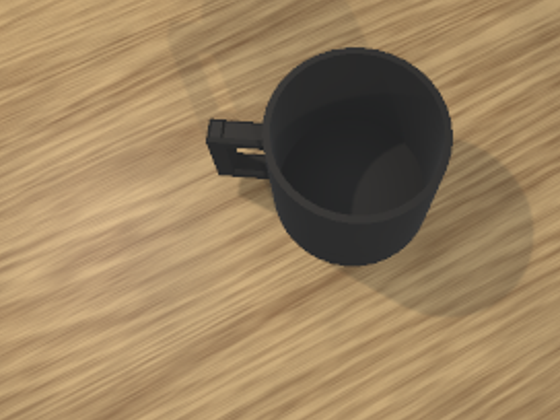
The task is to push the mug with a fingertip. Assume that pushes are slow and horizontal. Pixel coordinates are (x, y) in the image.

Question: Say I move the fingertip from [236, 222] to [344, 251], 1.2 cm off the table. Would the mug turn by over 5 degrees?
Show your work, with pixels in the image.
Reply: In the image, it goes mostly right.
The center of mass is at [342, 165]. Projected to the push's height, it's at [341, 179].
The push's line passes below the center of mass.
Pushing right, below the center of mass, turns it counterclockwise.
Answer: Yes.
